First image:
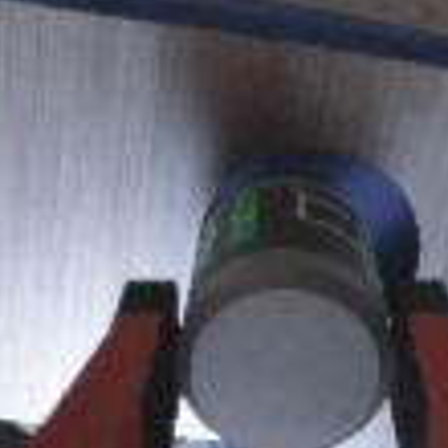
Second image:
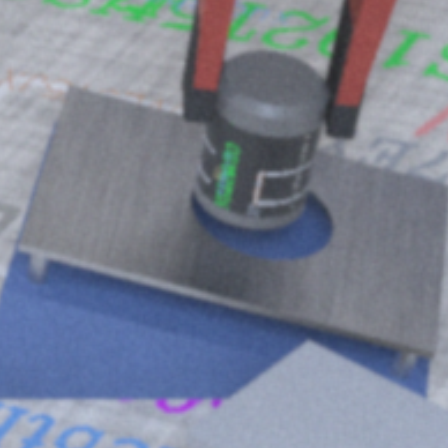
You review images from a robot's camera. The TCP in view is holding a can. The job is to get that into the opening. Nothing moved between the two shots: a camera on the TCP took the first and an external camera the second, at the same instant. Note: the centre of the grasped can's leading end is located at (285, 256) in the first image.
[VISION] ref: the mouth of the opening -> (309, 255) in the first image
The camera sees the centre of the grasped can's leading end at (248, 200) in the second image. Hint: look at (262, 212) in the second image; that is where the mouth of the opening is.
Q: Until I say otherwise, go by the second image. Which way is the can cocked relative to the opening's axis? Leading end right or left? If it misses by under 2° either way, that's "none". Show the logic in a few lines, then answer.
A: Leading end at (248, 200)
30 mm back along its center line: (270, 96)
If it were straight, that would be at (278, 98)
The difference has a component of 8.8 px left
At about 4.4 px/mm, that's 8.8 / 4.4 = 2.0 mm
Its tail end leans asin(2.0 / 30) = 4° that way, so its leading end points right
=> right

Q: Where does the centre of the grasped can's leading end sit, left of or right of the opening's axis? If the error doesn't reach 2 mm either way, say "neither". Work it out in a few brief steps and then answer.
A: Leading end at (248, 200), opening at (262, 212)
Gap along the axis ≈ 2.1 mm
Pushed straight in, it lands at (246, 207)
Its miss has a component of 17.0 px left
Scale that way ≈ 4.27 px/mm
Offset = 17.0 / 4.27 = 4.0 mm
=> left
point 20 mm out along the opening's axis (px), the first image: (322, 314)
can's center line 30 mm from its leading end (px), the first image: (285, 353)
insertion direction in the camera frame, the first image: [-0.07, -0.43, 0.90]
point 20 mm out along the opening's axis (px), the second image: (282, 145)
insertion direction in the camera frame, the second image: [-0.22, 0.79, 0.57]
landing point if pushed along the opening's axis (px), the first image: (284, 250)

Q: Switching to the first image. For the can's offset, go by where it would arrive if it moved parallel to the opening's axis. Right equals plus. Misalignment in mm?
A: -3.6 mm

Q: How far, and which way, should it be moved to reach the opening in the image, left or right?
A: 3.6 mm right

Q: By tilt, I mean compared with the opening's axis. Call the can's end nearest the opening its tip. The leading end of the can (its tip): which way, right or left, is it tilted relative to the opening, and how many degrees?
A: Right, 4°

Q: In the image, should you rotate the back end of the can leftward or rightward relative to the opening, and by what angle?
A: Rightward, 4°
